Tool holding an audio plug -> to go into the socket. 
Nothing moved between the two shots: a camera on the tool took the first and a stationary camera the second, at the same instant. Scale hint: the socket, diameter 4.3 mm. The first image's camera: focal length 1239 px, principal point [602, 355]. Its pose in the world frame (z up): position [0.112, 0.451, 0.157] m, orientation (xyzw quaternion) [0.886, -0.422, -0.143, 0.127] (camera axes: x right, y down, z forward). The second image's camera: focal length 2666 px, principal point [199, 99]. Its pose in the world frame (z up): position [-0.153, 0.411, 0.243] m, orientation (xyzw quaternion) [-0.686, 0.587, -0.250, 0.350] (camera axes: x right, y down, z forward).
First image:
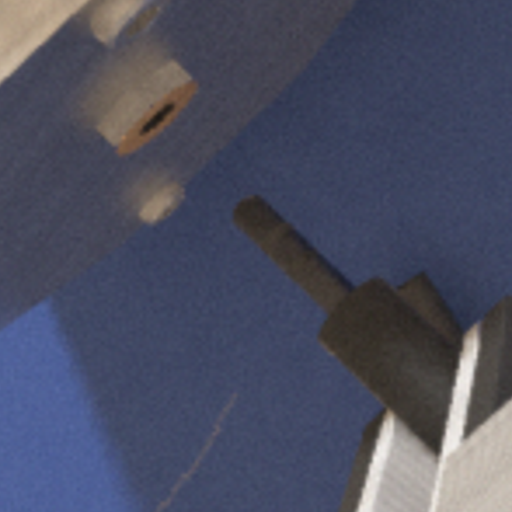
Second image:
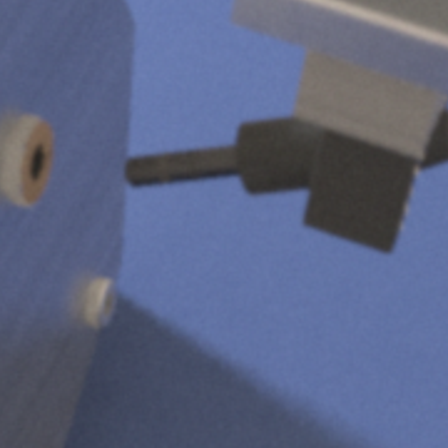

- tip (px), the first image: [243, 206]
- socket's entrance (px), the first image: [157, 118]
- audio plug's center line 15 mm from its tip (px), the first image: [359, 317]
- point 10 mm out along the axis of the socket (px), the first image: [238, 198]
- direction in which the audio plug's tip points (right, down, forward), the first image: [-0.73, -0.68, 0.12]
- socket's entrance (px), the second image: [37, 162]
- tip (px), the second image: [128, 172]
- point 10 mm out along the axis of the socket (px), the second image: [121, 177]
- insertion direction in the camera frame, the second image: [-0.94, -0.16, 0.29]
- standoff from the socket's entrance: 10.8 mm
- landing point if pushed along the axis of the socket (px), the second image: [37, 156]
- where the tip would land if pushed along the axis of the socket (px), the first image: [154, 118]
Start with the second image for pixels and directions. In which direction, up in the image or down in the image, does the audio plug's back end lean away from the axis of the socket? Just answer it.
up
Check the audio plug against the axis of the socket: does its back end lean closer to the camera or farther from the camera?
closer
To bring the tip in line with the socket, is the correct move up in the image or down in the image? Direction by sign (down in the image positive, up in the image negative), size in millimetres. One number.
0.6
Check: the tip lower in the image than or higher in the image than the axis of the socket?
higher
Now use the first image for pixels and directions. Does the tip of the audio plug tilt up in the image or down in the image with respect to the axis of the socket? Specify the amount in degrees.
1° down
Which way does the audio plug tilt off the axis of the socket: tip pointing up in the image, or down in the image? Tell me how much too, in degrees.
1° down
